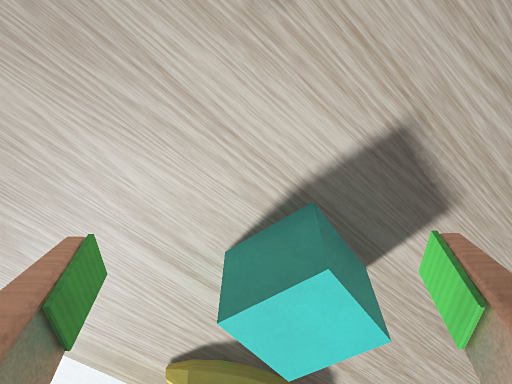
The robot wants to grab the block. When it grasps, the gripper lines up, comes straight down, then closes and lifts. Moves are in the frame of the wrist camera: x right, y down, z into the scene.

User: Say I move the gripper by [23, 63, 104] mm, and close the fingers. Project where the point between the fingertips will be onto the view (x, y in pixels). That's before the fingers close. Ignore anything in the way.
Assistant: [298, 332]

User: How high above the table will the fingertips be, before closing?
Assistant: 15 mm

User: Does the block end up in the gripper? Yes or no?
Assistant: No
